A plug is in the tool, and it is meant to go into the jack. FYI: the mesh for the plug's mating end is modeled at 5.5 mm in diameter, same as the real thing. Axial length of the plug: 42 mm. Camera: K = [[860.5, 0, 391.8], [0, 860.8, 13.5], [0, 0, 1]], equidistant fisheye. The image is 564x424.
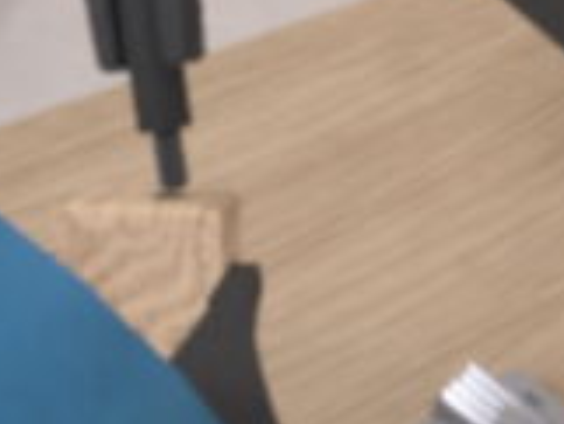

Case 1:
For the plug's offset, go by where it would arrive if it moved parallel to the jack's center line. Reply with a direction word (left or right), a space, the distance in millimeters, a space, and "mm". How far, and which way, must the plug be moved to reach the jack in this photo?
left 1 mm
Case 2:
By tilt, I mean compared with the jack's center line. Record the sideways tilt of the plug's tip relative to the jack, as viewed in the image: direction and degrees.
Right, 8°
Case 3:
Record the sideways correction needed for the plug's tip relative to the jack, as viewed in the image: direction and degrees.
Left, 8°
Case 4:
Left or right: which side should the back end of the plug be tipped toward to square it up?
Right
